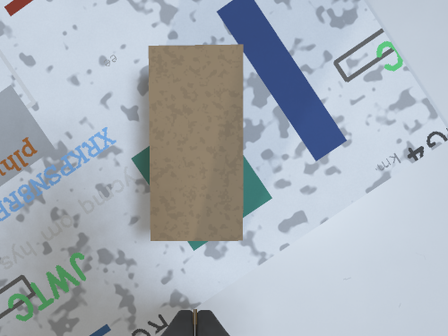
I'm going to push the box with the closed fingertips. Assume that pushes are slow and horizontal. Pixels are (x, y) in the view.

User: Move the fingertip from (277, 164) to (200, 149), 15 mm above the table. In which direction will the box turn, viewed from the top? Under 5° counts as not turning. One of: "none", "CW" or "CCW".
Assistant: none
